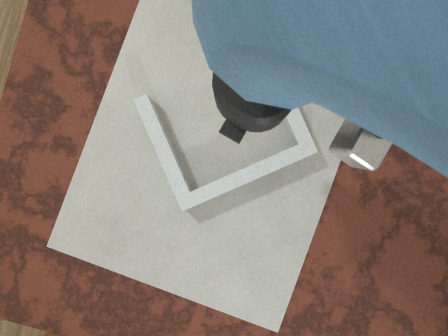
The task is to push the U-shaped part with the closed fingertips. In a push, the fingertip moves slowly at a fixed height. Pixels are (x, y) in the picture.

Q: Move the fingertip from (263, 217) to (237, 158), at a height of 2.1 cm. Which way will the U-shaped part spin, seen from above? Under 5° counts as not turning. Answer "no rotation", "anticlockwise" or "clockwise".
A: no rotation
